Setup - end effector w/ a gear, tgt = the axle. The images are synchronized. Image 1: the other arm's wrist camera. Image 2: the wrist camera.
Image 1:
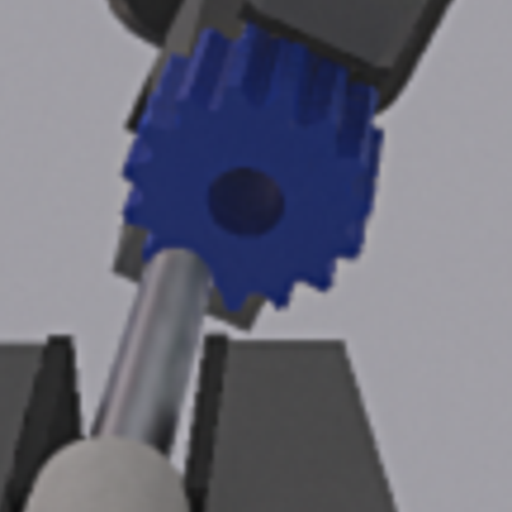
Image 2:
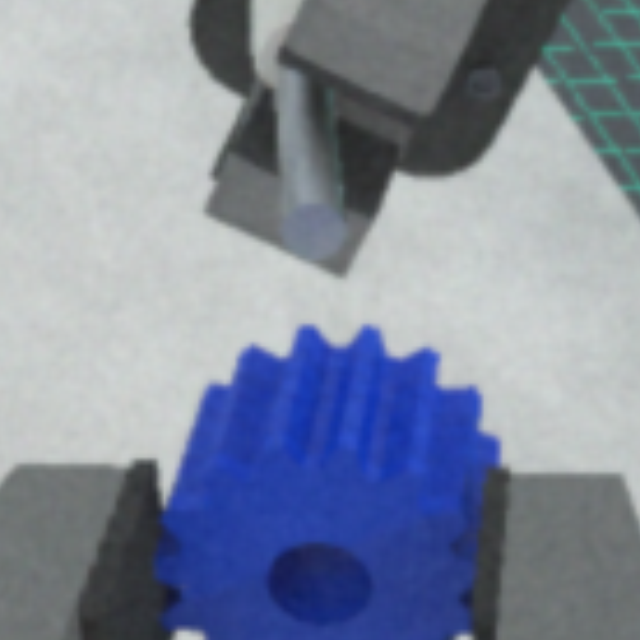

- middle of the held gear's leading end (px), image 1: x=245, y=202
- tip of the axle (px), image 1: x=177, y=282
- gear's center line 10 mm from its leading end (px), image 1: x=260, y=147
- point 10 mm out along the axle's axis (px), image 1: x=191, y=231
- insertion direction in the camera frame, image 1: [0.00, 0.28, -0.96]
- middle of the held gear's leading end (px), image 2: x=346, y=454
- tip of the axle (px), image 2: x=313, y=231
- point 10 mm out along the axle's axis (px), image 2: x=318, y=298
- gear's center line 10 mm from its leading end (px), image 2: x=327, y=545
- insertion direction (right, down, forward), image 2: [-0.16, -0.49, 0.86]
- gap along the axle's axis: 24.4 mm
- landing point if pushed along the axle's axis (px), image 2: x=332, y=272
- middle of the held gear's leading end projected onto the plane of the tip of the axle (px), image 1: x=219, y=319
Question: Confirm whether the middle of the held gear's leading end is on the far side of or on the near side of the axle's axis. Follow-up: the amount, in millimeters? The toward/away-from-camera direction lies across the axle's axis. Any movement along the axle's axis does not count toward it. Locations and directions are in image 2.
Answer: 4.0 mm to the far side
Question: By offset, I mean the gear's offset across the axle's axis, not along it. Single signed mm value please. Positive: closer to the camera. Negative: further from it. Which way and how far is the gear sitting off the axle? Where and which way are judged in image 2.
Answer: -4.0
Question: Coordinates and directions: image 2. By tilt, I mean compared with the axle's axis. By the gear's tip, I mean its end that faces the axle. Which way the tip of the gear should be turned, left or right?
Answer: It should be turned to the left.
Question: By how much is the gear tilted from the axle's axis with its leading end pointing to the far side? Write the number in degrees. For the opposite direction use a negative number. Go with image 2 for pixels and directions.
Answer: 1
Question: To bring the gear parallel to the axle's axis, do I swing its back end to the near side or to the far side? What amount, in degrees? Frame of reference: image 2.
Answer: 1° to the far side
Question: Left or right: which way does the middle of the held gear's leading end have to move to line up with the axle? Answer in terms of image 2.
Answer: left
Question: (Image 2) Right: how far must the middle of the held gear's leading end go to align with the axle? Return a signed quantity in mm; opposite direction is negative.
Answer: -1.2
